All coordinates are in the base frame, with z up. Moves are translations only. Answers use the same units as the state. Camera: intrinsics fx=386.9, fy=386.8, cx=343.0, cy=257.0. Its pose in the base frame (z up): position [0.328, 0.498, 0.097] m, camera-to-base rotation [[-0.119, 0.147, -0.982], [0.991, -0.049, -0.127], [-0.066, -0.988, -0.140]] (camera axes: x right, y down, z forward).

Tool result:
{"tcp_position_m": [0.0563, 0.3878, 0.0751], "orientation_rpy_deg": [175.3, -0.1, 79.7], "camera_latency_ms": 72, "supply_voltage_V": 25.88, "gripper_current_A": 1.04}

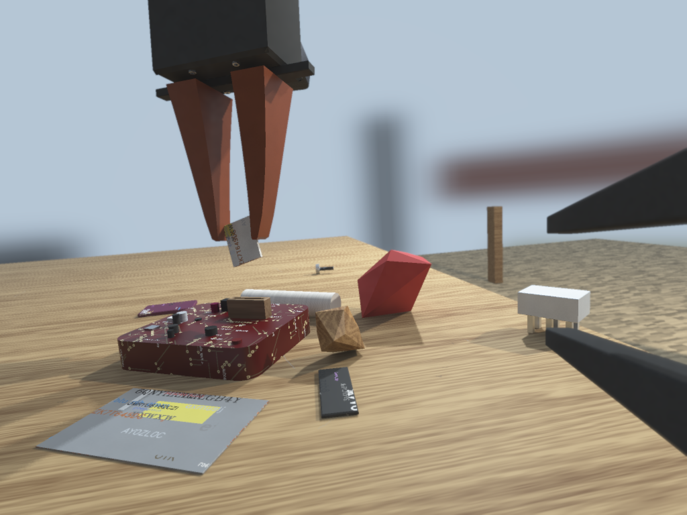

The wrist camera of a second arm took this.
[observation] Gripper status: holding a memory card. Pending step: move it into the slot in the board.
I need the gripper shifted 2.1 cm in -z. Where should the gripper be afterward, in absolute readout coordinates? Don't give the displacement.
[0.0563, 0.3878, 0.0541]
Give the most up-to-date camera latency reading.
72 ms
